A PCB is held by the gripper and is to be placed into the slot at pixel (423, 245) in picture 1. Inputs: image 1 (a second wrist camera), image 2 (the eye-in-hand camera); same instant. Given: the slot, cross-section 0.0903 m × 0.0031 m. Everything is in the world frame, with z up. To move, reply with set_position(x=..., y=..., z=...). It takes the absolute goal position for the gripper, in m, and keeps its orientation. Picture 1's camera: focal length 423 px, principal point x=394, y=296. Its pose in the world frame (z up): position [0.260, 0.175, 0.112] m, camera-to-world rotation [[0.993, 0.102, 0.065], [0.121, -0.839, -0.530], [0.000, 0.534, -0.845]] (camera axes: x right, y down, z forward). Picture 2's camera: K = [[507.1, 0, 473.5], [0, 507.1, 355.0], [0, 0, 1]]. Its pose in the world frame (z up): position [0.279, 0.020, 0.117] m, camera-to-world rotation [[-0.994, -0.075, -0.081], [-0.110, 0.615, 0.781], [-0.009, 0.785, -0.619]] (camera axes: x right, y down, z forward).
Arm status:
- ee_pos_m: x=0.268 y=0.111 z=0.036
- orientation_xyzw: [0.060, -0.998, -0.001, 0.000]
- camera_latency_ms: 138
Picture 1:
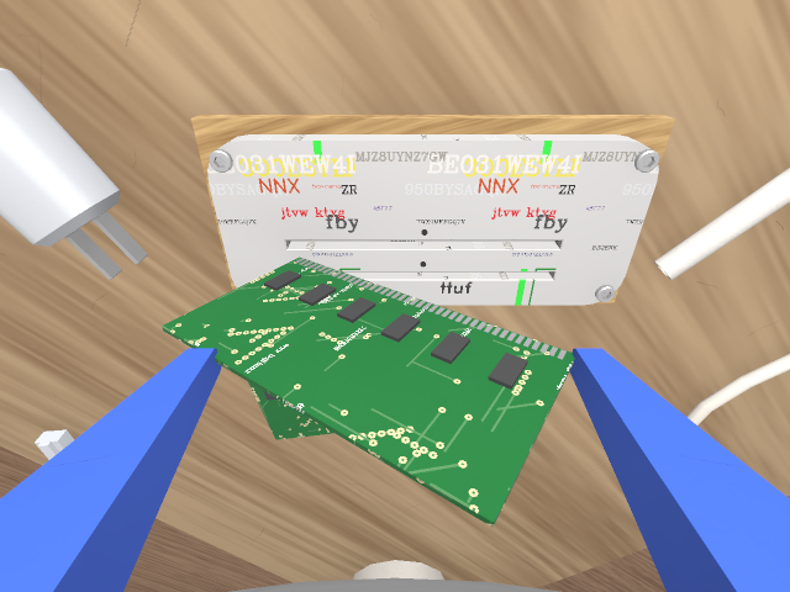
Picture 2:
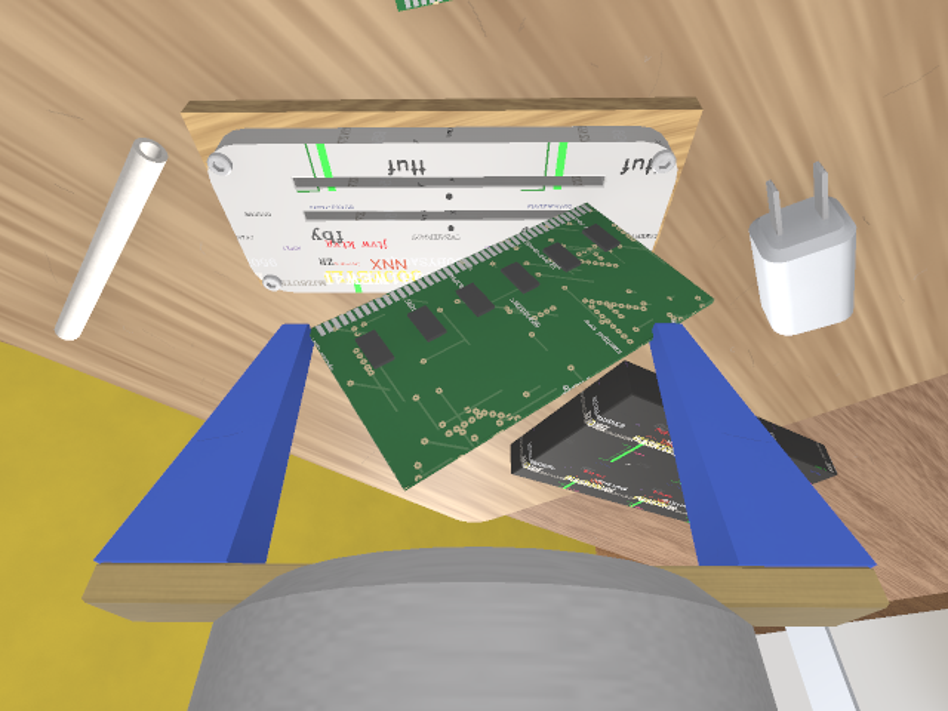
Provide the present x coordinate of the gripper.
0.268 m
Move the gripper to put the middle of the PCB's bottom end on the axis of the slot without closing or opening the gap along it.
set_position(x=0.272, y=0.116, z=0.036)
